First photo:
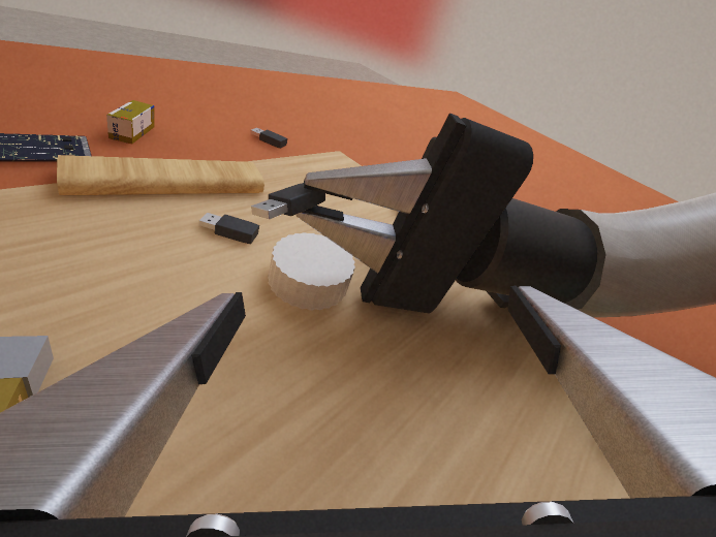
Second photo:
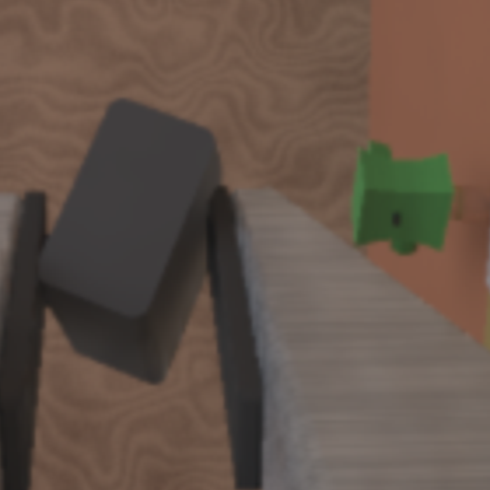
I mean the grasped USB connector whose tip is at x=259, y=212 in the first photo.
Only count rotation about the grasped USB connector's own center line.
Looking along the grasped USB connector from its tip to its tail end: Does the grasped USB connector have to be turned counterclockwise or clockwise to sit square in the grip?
Clockwise

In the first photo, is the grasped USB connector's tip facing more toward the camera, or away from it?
Toward

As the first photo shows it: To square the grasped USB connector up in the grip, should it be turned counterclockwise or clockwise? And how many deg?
Clockwise, 24°

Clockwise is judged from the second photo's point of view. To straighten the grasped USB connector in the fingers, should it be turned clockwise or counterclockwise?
Counterclockwise
